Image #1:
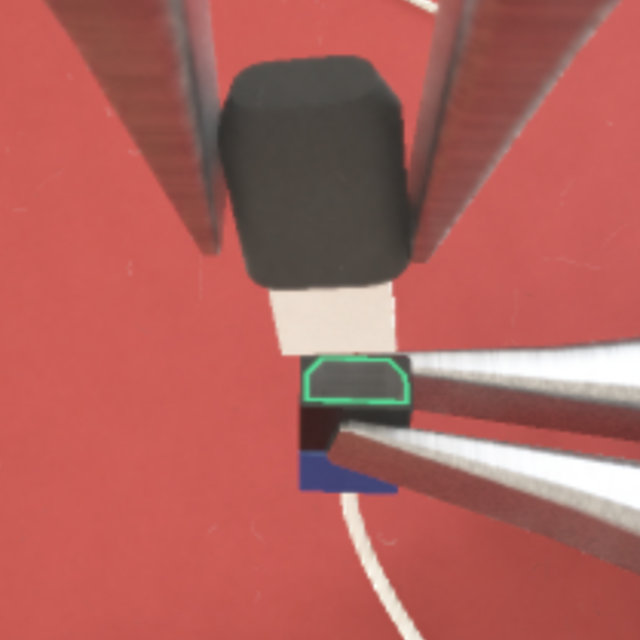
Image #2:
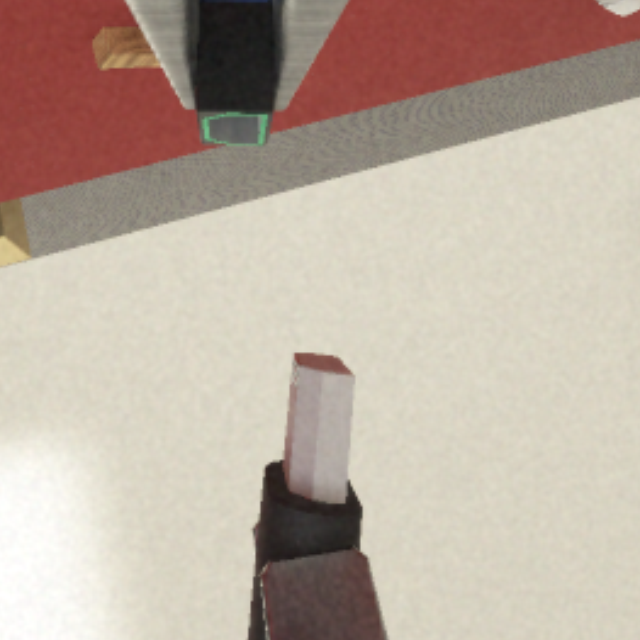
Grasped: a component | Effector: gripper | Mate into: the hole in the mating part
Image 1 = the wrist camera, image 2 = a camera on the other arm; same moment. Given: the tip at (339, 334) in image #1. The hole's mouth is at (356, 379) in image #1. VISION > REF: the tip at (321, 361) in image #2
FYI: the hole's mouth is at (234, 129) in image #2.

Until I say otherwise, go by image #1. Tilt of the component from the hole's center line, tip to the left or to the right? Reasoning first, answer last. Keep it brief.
Tip at (339, 334)
30 mm back along its center line: (319, 197)
If it were straight, that would be at (347, 212)
The difference has a component of 30.0 px to the left
At about 7.21 px/mm, that's 30.0 / 7.21 = 4.2 mm
Its back end leans asin(4.2 / 30) = 8° that way, so its tip points to the right
Final answer: Right

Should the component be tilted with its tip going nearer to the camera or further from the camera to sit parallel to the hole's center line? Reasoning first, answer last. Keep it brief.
Tip at (339, 334)
30 mm back along its center line: (319, 197)
If it were straight, that would be at (347, 212)
The difference has a component of 15.0 px further from the camera
At about 5.38 px/mm, that's 15.0 / 5.38 = 2.8 mm
Its back end leans asin(2.8 / 30) = 5° that way, so its tip points nearer to the camera
Final answer: Further

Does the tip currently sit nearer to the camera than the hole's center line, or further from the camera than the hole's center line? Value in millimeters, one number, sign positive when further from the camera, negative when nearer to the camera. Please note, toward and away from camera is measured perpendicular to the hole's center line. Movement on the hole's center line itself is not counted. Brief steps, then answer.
Image #1: tip at (339, 334), hole at (356, 379)
Image #2: tip at (321, 361), hole at (234, 129)
Let g be the gap along the axis, d the offset away from image #1's camera, and s the offset to the right in image #1
s ≈ -3.6 mm
In image #1 it looks 6.8 mm out along the axis: 0.52 g + 0.85 d + 0.01 s = 6.8
In image #2 it looks 36.9 mm out along the axis: 0.97 g - 0.02 d - 0.26 s = 36.9
Solving: g = 36.8 mm, d = -14.5 mm
Final answer: -14.5

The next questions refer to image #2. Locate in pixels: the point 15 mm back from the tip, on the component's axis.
(312, 462)

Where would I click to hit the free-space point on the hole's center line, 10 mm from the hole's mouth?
(233, 187)

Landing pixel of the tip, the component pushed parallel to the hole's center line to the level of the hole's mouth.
(315, 137)

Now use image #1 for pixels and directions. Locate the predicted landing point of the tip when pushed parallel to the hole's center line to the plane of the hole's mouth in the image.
(331, 444)
